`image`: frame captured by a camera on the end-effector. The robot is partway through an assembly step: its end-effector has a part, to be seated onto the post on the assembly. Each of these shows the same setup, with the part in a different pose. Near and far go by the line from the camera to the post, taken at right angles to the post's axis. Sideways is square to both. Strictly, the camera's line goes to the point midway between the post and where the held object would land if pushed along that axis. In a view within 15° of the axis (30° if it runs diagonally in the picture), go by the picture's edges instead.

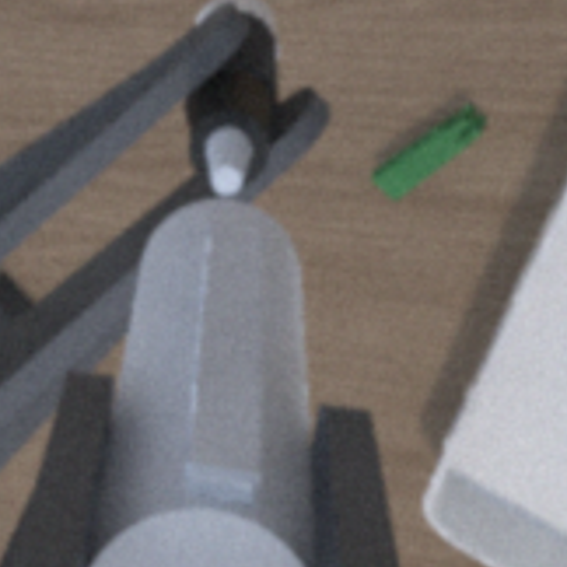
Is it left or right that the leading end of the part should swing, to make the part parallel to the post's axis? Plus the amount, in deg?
0°

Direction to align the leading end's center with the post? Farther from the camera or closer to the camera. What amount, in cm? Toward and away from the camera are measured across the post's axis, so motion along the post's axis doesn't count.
0.00 cm
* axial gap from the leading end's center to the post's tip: 2.43 cm

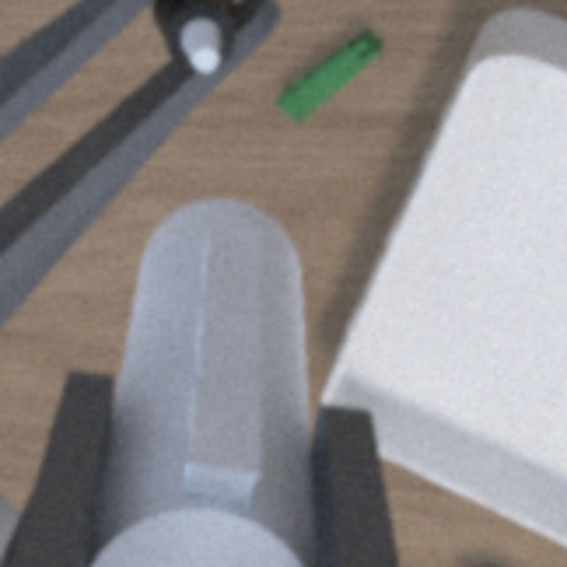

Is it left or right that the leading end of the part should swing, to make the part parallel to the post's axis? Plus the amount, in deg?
left, 7°

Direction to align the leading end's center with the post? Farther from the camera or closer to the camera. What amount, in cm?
closer, 0.57 cm
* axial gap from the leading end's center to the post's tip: 5.11 cm

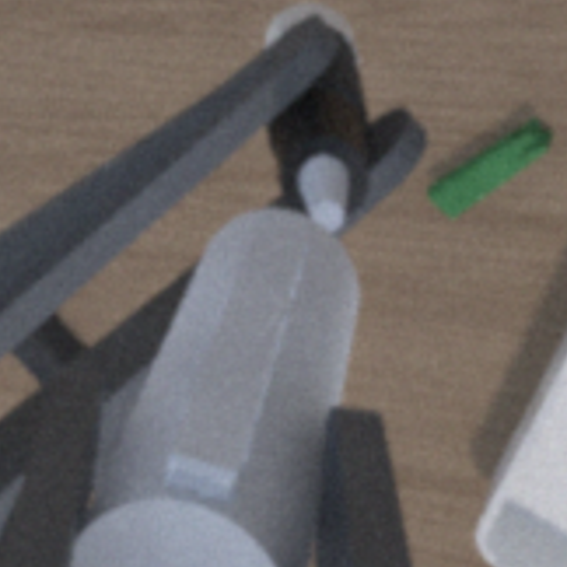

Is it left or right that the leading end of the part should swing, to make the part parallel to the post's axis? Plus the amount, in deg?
left, 9°

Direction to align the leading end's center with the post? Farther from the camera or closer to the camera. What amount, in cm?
closer, 0.39 cm
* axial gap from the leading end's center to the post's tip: 0.78 cm

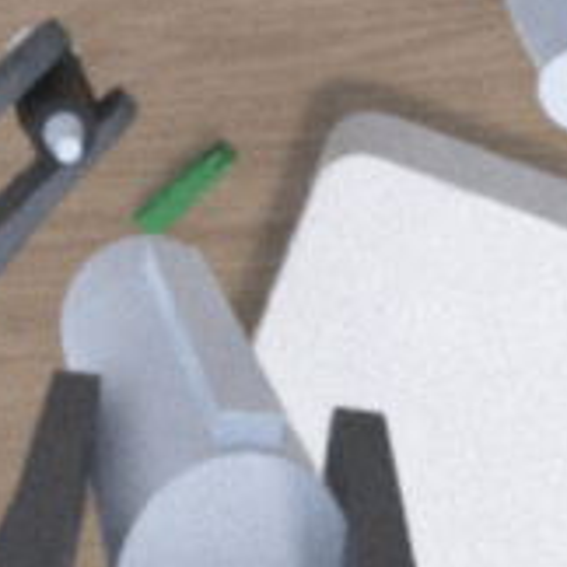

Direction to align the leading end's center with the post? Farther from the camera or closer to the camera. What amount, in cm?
farther, 0.01 cm
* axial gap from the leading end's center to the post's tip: 6.37 cm

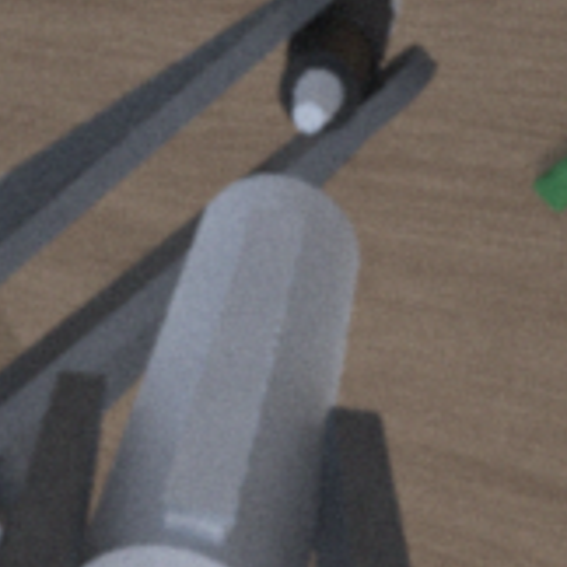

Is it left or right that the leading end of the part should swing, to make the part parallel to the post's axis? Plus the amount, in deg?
right, 3°

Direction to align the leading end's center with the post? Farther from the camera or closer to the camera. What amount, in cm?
closer, 0.64 cm
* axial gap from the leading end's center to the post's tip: 2.22 cm

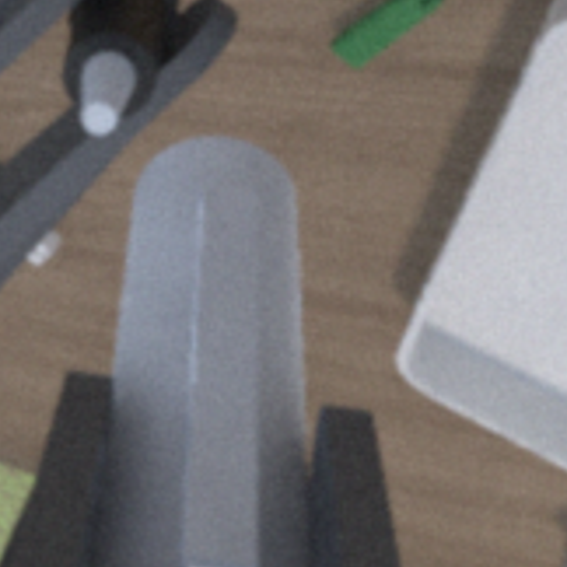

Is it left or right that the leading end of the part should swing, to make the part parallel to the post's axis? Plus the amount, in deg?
right, 2°

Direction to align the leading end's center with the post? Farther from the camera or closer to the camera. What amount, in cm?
closer, 0.64 cm
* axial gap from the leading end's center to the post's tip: 0.24 cm
